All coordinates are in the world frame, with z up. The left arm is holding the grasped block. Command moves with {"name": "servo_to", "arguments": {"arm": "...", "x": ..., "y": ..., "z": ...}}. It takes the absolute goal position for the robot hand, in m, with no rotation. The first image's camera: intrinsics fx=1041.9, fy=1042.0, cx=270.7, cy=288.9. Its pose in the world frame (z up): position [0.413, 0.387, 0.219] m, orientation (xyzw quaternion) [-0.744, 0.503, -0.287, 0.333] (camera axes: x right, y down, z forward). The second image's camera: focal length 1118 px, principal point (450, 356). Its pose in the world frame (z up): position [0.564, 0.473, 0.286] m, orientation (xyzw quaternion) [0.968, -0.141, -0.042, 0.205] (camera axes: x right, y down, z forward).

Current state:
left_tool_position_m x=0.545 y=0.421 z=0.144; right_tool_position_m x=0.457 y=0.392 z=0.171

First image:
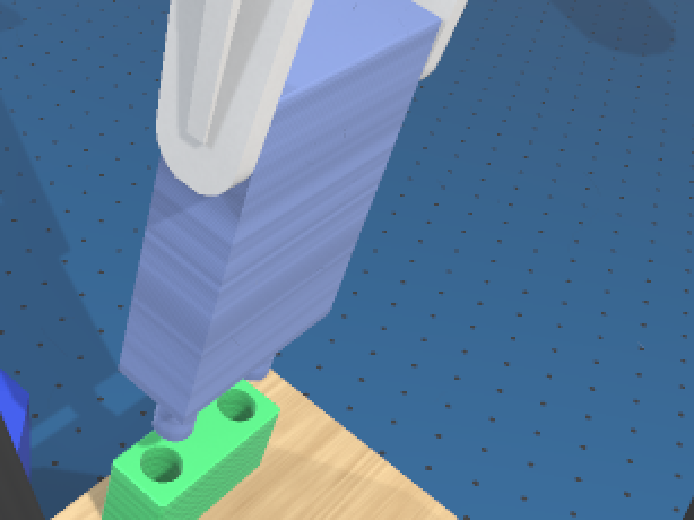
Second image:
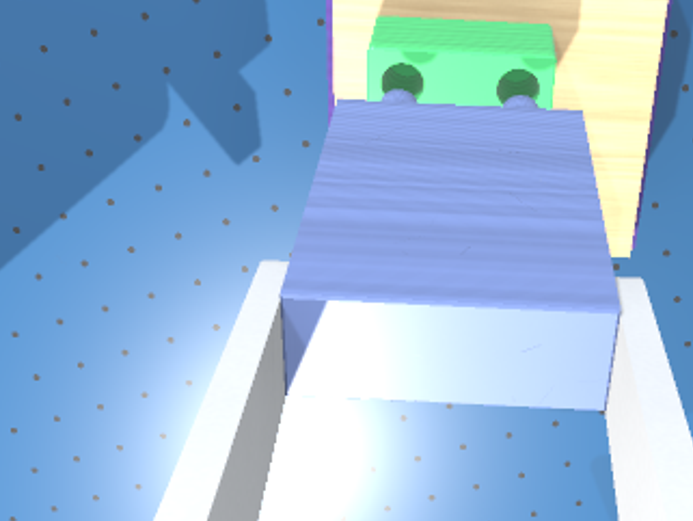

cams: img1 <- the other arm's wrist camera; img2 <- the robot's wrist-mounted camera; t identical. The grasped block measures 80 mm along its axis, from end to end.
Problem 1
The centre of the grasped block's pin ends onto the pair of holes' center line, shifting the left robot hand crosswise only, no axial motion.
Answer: {"name": "servo_to", "arguments": {"arm": "left", "x": 0.545, "y": 0.421, "z": 0.144}}
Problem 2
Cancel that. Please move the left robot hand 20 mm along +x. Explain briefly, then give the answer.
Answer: Now at x=0.545 y=0.421 z=0.144
Move by x=0.020 y=0.000 z=0.000
x: 0.545 + 0.020 = 0.565
y: 0.421 + 0.000 = 0.421
z: 0.144 + 0.000 = 0.144
Answer: {"name": "servo_to", "arguments": {"arm": "left", "x": 0.565, "y": 0.421, "z": 0.144}}
